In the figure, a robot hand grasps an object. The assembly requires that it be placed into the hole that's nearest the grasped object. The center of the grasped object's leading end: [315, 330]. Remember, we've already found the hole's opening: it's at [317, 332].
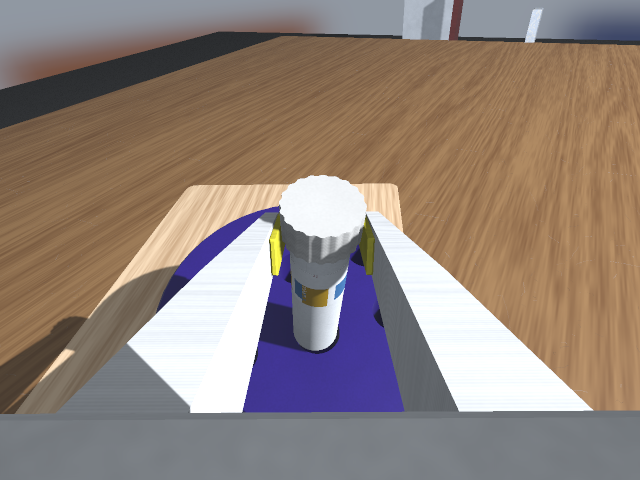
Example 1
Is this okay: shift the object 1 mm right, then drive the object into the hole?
Not yet. Tilt the object's rear end 3° left, pivoting on its tip. Then make that move, and slide it straight in.
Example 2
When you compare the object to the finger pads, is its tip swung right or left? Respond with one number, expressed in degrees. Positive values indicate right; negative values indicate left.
-3
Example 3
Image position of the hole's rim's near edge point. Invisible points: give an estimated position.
[318, 353]
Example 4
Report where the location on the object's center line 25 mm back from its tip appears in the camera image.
[317, 300]
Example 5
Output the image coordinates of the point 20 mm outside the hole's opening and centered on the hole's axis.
[316, 309]
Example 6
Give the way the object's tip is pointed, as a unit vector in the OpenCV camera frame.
[-0.04, 0.63, 0.78]
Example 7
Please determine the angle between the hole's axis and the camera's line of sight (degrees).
25
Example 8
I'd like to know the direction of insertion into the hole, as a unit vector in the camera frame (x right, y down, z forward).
[0.01, 0.64, 0.77]
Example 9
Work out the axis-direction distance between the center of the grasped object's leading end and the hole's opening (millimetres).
2
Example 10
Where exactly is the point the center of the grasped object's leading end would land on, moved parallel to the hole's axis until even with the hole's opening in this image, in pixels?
[315, 333]
